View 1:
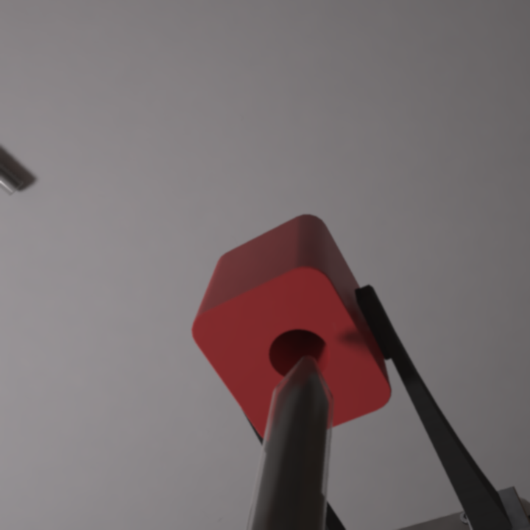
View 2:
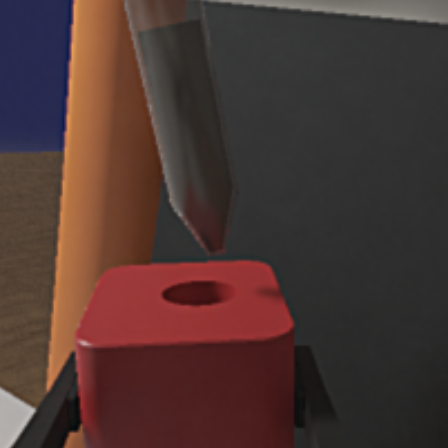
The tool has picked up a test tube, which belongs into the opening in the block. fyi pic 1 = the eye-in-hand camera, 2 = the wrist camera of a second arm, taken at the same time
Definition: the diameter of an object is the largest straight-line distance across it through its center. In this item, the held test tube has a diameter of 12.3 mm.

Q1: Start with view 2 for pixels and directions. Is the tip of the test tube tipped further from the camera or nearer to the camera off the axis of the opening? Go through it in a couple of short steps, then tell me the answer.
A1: If it were straight, the test tube would be seen about 74° from end-on
It's seen about 68° from end-on
Its back end leans 74 - 68 = 6° nearer to the camera, so its tip points further from the camera
Final answer: Further

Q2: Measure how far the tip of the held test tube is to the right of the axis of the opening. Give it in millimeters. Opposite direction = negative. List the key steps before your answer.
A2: Tip at (216, 252), opening at (199, 292)
Gap along the axis ≈ 7.1 mm
Pushed straight in, it lands at (217, 288)
Its miss has a component of 18.4 px to the right
Scale that way ≈ 5.32 px/mm
Offset = 18.4 / 5.32 = 3.5 mm
Final answer: 3.5

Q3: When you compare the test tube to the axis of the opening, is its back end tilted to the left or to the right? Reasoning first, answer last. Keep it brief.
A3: Tip at (216, 252)
30 mm back along its center line: (182, 92)
If it were straight, that would be at (211, 87)
The difference has a component of 28.9 px to the left
At about 5.81 px/mm, that's 28.9 / 5.81 = 5.0 mm
Its back end leans asin(5.0 / 30) = 10° that way, so its tip points to the right
Final answer: Left

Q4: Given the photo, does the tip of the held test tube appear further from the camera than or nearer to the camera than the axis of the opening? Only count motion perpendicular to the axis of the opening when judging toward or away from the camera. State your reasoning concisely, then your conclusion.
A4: View 2: tip at (216, 252), opening at (199, 292)
View 1: tip at (308, 360), opening at (299, 355)
Let g be the gap along the axis, d the offset away from view 2's camera, and s the offset to the right in view 2
s ≈ 3.4 mm
In view 2 it looks 7.3 mm out along the axis: 0.94 g + 0.33 d = 7.3
In view 1 it looks 1.1 mm out along the axis: 0.55 g - 0.73 d - 0.4 s = 1.1
Solving: g = 7.1 mm, d = 2.0 mm
Final answer: Further
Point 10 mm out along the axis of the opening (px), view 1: (298, 381)
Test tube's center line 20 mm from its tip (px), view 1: (298, 436)
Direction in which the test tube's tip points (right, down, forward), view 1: [0.17, -0.55, 0.82]
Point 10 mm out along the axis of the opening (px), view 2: (197, 240)
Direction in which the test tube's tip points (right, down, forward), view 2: [0.19, 0.91, 0.36]
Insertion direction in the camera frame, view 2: [0.03, 0.97, 0.25]
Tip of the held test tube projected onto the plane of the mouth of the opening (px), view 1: (308, 343)

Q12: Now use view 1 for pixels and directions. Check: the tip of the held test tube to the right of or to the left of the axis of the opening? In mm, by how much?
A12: 2.1 mm right

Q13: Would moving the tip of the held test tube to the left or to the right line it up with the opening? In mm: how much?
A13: 2.1 mm left
